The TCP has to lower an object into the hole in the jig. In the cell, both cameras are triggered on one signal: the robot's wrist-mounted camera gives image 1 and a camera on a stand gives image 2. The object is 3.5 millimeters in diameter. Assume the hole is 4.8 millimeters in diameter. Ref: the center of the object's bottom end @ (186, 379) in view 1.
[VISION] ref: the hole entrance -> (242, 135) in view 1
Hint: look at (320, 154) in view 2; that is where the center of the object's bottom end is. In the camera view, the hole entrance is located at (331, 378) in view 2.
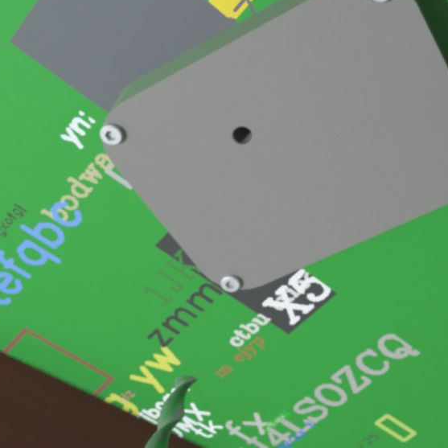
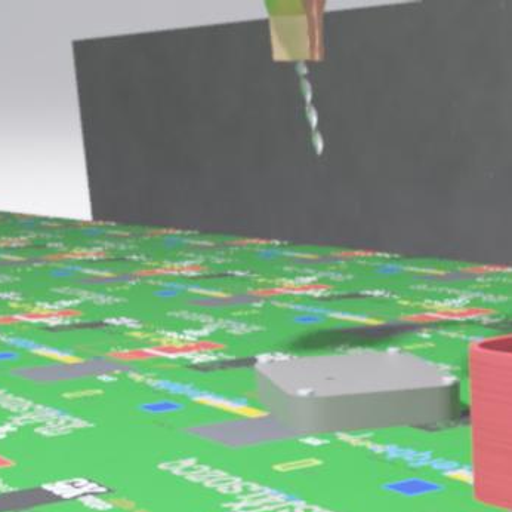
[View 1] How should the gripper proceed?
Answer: Swing the object's tail end 6° to the right and 7° away from the viewer, pivoting on its leading end. Shift the object 1 mm toward the viewer. Then guide it straight in.
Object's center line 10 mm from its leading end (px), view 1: (168, 424)
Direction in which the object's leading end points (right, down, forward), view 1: [0.07, -0.41, 0.91]
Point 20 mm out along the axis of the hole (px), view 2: (328, 324)
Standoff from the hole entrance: 81 mm
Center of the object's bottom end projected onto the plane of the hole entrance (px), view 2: (333, 378)
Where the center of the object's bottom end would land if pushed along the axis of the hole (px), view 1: (242, 138)
